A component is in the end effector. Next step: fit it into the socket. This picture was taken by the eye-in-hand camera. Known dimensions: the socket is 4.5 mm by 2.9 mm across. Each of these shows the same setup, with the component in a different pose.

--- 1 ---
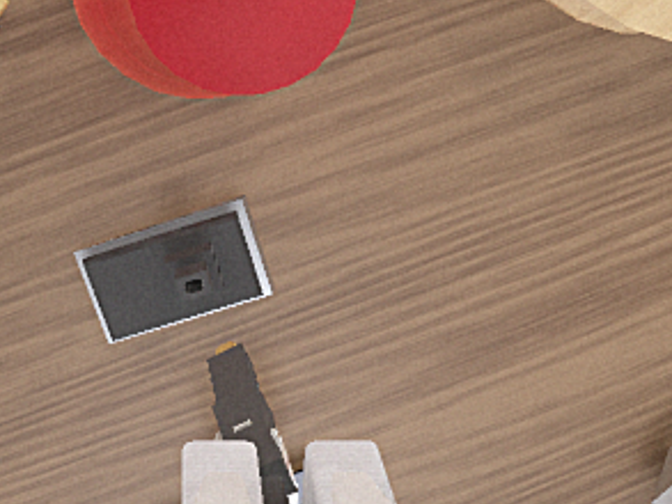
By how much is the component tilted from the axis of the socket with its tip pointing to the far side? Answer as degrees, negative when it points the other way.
1
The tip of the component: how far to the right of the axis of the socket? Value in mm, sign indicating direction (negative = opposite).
6.0

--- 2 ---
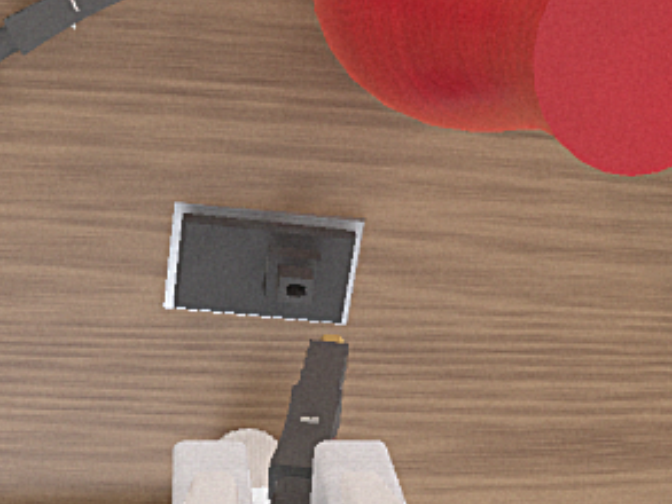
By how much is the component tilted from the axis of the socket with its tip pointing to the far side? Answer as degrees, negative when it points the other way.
4
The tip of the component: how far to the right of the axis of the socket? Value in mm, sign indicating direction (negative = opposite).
4.3

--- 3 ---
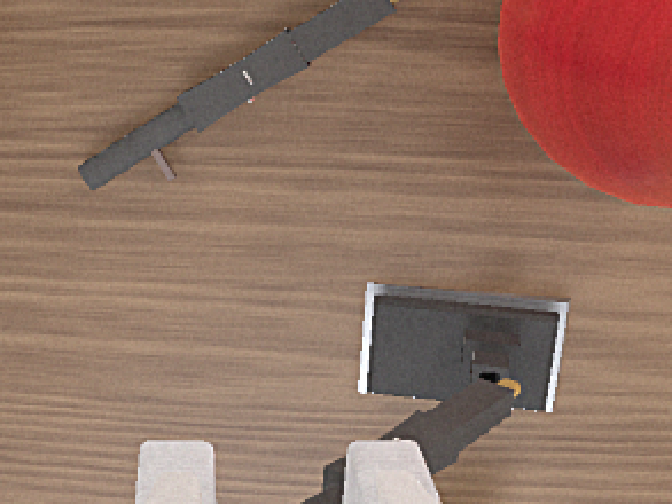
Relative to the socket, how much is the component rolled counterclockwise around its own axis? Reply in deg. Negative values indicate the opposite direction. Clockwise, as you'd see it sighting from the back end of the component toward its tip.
0
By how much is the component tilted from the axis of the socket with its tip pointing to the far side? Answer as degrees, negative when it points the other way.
6
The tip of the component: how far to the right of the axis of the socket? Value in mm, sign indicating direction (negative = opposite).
3.9
